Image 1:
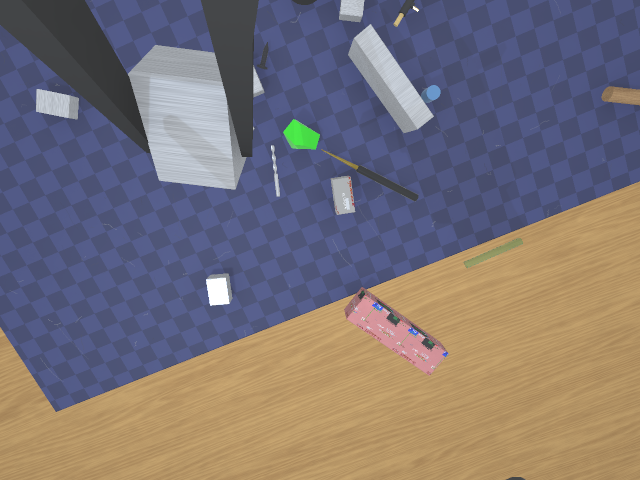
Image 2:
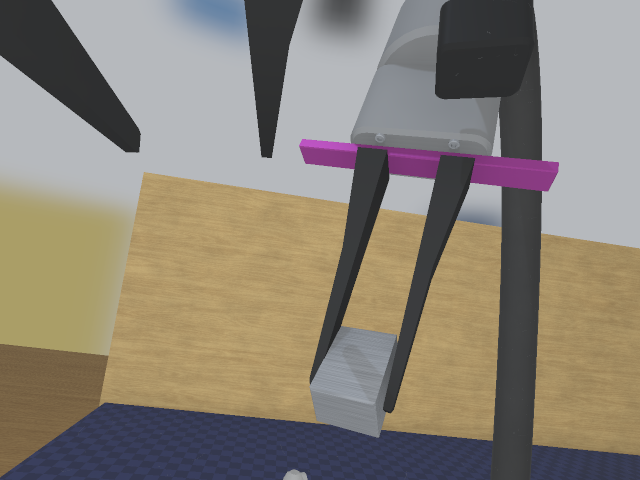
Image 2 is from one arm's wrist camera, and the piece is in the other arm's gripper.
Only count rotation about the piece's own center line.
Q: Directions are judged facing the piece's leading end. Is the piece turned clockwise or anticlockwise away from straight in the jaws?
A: anticlockwise
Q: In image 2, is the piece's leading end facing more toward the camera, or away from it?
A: toward
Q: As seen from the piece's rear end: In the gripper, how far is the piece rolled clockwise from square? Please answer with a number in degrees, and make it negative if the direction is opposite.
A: 8
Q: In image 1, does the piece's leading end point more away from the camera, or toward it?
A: away
